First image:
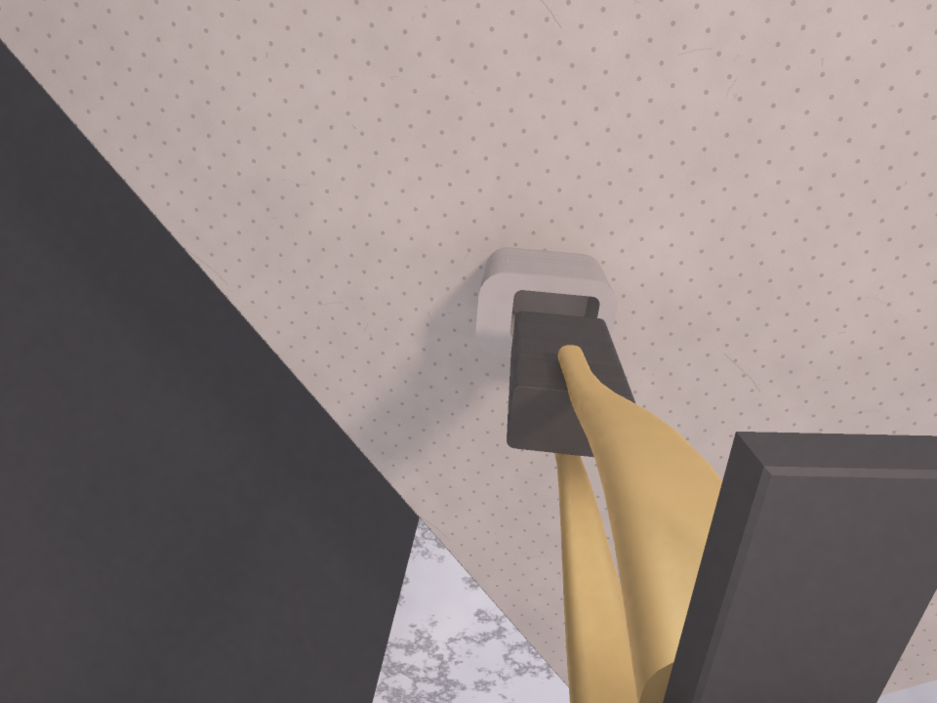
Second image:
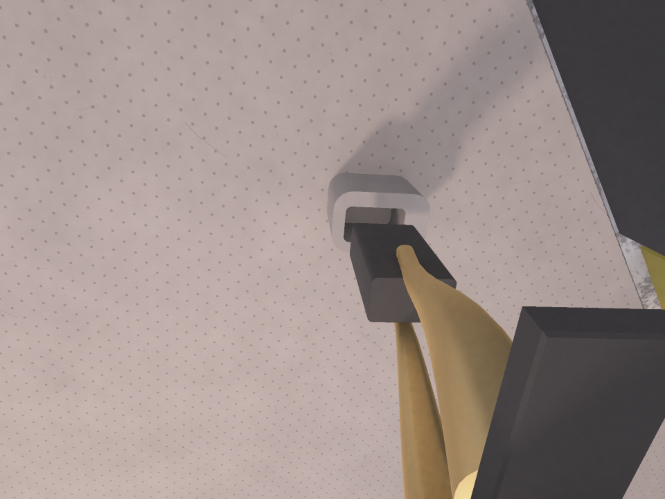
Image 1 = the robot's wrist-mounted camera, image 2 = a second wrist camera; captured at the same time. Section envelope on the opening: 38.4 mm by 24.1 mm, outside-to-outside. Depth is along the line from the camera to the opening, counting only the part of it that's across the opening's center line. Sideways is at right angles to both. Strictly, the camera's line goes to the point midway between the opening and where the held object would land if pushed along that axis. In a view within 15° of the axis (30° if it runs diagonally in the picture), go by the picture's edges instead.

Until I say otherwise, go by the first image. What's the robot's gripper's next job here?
It's lined up and straight, so push it straight in.
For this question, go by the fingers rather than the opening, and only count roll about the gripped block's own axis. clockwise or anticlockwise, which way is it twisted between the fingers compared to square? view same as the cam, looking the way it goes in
clockwise
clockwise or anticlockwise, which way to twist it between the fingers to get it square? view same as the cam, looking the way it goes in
anticlockwise
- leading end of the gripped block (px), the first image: (557, 339)
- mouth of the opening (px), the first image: (554, 318)
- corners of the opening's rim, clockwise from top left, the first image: (514, 289), (601, 297), (592, 347), (509, 338)
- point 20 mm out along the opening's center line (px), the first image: (556, 335)
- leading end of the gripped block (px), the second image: (382, 241)
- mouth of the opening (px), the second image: (374, 225)
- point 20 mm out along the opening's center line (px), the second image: (380, 237)
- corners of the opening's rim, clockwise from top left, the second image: (346, 206), (406, 208), (401, 243), (343, 241)
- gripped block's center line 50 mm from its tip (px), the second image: (403, 284)
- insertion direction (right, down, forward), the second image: [-0.08, -0.41, 0.91]
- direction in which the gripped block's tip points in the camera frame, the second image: [-0.08, -0.41, 0.91]
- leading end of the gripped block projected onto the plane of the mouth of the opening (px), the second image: (374, 226)
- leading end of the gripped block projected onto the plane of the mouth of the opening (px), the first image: (554, 317)
